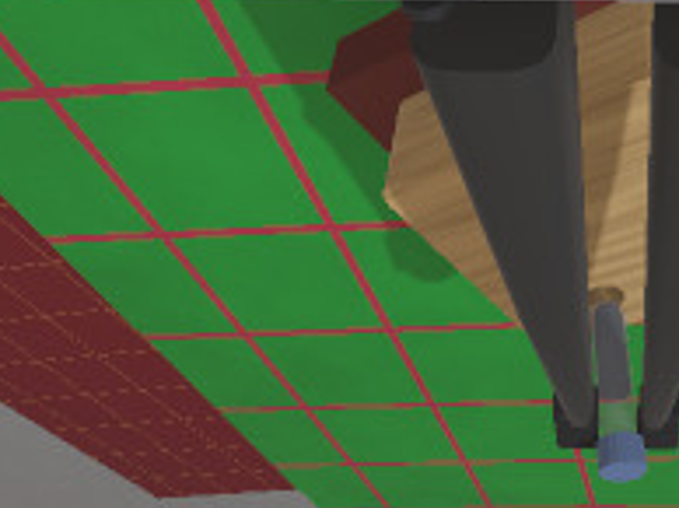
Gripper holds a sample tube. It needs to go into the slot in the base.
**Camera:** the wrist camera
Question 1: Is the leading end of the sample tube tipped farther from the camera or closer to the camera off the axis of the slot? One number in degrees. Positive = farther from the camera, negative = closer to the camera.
-1

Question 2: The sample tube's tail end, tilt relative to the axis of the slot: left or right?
right

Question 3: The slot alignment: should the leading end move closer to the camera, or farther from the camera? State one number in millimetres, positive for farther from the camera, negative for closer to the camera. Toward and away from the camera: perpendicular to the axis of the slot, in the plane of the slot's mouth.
-0.7
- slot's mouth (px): (606, 296)
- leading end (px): (606, 302)
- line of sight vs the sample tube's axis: 56°
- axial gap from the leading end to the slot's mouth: 1.2 mm
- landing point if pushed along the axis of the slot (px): (606, 298)
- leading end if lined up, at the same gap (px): (606, 301)
